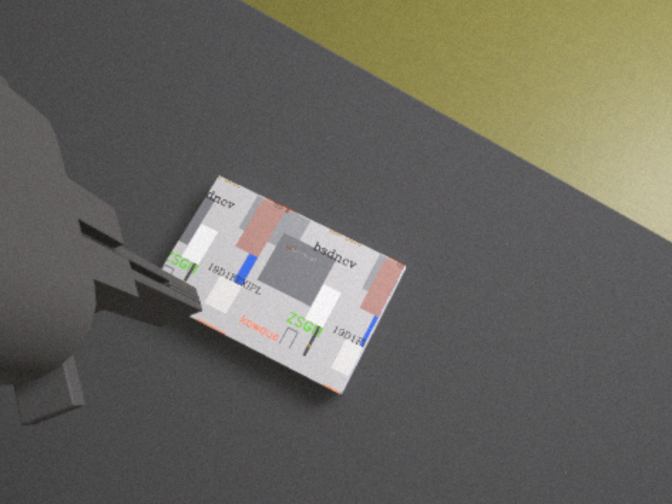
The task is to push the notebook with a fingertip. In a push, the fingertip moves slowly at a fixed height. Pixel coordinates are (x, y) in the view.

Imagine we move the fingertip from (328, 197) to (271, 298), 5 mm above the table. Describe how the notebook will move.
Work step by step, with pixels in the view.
In the view, it goes mostly down.
The center of mass is at (278, 281).
The push's line passes through the center of mass.
Pushing down, through the center of mass, slides it with almost no turn.
Answer: It slides along with almost no turn.
